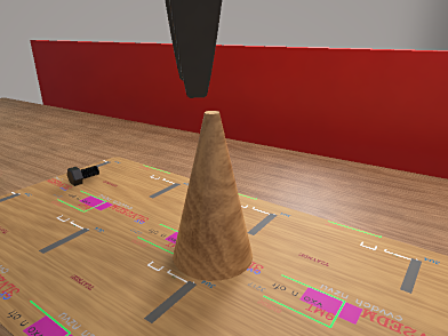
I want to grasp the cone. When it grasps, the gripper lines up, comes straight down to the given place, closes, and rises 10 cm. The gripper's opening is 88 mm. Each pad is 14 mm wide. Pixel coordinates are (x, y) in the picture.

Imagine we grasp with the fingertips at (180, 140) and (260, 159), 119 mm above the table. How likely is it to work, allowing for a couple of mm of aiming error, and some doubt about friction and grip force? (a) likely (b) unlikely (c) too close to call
a
